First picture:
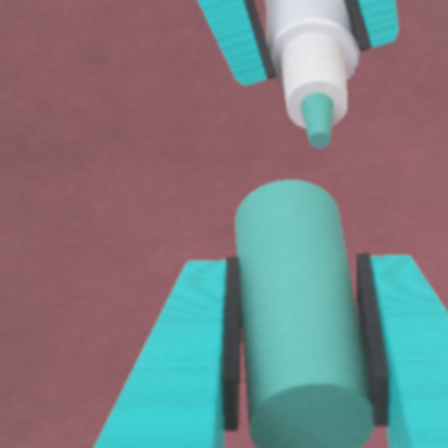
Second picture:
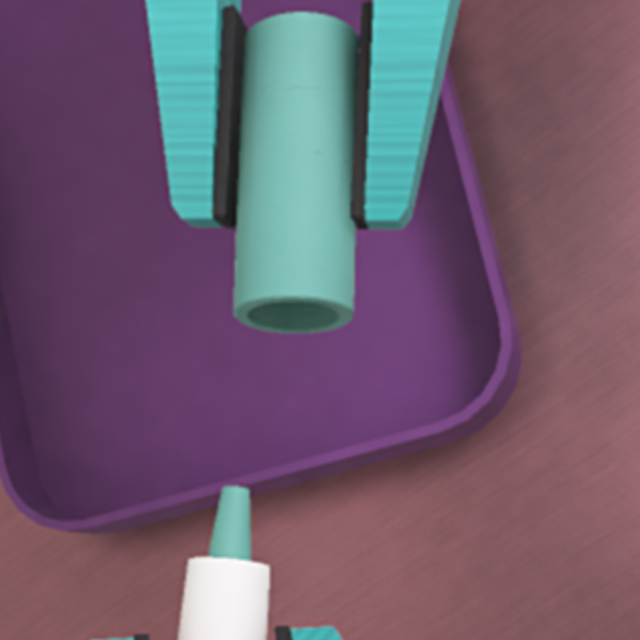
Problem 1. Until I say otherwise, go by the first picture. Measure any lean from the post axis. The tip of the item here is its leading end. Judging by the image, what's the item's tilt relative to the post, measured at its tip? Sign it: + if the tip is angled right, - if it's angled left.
-3°

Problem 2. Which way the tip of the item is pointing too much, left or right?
It points too much to the left.

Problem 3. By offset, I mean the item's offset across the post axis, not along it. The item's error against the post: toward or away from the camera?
Toward

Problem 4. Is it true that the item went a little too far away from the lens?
No

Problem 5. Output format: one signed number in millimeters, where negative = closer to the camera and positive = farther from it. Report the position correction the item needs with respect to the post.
3.2

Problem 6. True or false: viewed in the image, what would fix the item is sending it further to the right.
True
